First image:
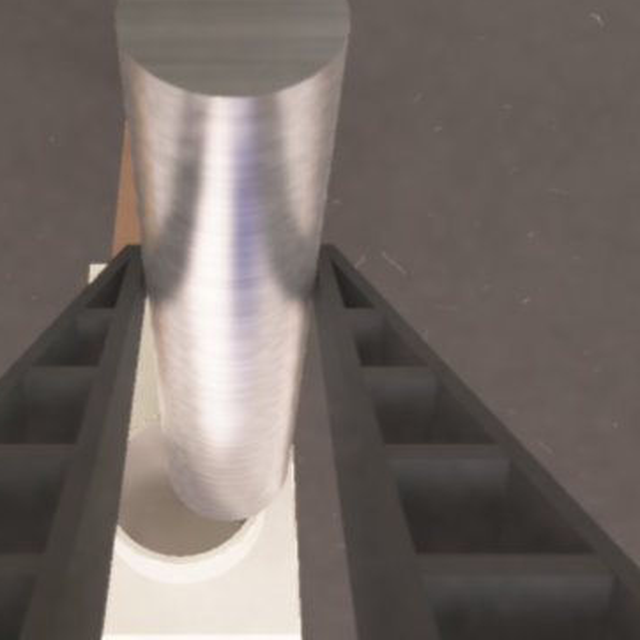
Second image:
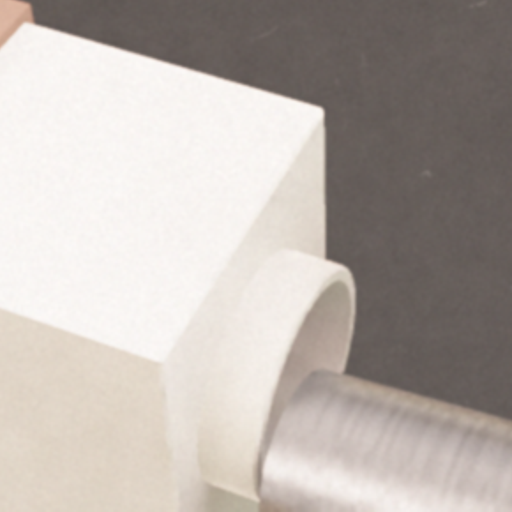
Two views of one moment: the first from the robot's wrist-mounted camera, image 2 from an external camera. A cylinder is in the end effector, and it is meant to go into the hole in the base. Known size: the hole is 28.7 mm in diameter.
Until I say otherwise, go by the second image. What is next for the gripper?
Swing the cylinder's tail end 3° down in the image and 5° farther from the camera, pivoting on its tip. Shift the cylinder 9.2 mm up in the image and 1.9 mm farther from the camera. Then guide it straight in.
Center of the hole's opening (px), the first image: (182, 484)
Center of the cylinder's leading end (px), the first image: (227, 461)
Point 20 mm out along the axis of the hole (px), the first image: (178, 432)
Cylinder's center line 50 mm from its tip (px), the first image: (229, 333)
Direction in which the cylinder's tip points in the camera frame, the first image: [-0.01, 0.59, 0.81]
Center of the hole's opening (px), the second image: (308, 384)
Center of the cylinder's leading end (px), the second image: (299, 457)
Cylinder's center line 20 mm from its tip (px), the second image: (443, 500)
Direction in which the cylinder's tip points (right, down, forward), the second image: [-0.93, -0.20, 0.32]
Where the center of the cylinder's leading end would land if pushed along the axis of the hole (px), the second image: (281, 451)
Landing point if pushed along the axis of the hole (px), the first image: (227, 467)
